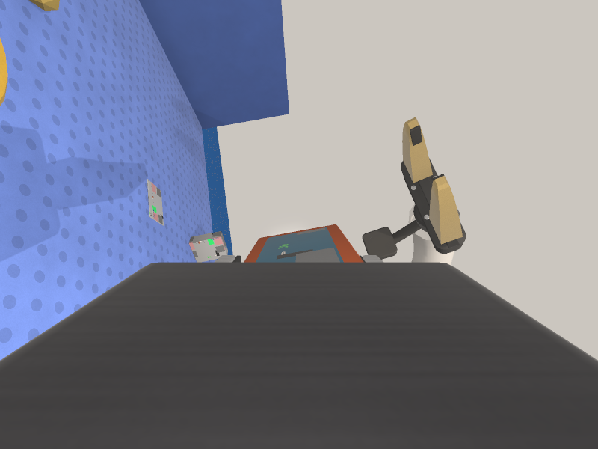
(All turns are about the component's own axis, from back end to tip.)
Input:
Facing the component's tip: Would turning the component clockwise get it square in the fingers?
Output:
no
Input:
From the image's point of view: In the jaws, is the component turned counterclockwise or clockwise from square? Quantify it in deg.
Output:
counterclockwise, 10.4°
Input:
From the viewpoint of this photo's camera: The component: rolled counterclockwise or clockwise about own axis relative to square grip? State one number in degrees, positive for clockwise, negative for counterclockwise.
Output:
-10.4
